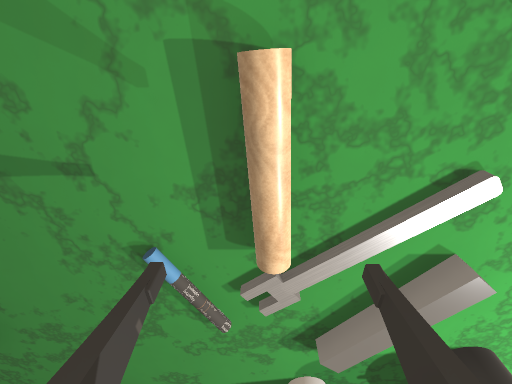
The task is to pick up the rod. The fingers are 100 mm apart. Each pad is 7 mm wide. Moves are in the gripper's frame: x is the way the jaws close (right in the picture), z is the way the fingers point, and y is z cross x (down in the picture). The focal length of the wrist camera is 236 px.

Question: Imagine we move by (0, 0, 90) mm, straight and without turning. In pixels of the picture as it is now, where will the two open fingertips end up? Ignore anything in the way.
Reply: (204, 188) and (323, 188)

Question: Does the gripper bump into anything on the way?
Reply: No

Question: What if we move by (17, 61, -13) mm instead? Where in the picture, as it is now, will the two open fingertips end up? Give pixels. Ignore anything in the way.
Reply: (207, 360) and (380, 364)

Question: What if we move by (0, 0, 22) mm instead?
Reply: (179, 240) and (349, 241)

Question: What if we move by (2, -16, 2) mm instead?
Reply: (164, 241) and (373, 243)

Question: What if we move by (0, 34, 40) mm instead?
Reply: (194, 261) and (332, 262)
